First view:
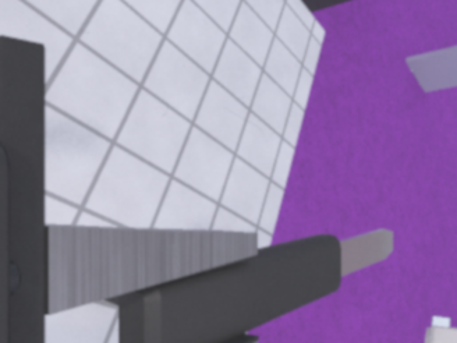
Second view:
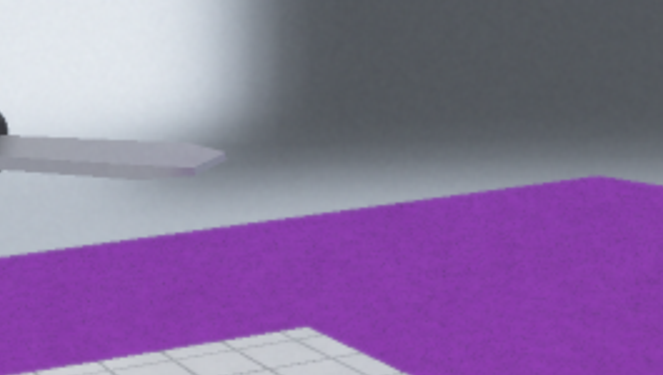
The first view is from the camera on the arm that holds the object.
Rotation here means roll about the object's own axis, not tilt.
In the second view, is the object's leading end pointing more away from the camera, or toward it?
Toward
